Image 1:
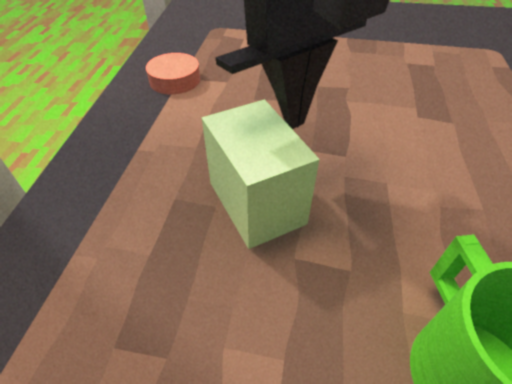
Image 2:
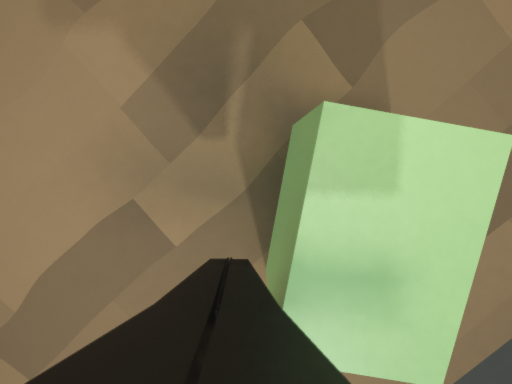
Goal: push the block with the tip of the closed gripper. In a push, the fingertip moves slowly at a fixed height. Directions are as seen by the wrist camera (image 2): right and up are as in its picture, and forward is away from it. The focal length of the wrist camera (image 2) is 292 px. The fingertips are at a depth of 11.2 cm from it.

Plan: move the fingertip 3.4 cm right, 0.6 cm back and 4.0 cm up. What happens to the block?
It slides, and turns clockwise by about 20° (seen from above).

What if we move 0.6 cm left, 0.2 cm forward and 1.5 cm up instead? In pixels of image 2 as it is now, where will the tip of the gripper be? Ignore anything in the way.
[214, 226]
